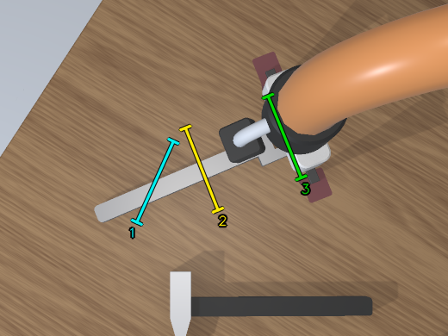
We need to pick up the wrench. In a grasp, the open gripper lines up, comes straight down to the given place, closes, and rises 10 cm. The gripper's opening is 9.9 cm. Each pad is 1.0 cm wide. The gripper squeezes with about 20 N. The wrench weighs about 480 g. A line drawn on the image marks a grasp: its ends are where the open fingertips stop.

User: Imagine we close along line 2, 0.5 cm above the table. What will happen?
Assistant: It's held firmly, and lifts cleanly.
